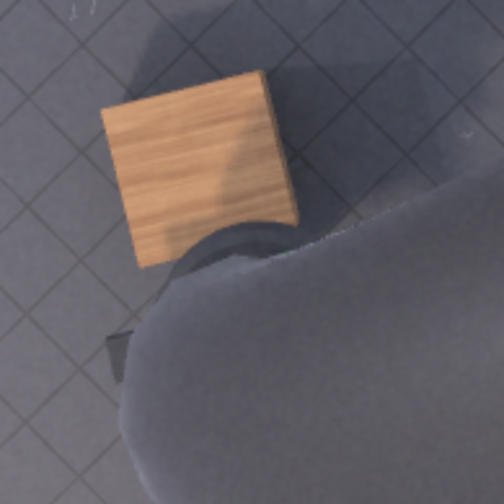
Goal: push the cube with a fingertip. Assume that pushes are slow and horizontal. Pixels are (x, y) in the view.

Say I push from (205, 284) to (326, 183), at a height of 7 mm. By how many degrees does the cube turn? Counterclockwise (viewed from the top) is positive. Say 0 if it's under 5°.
20
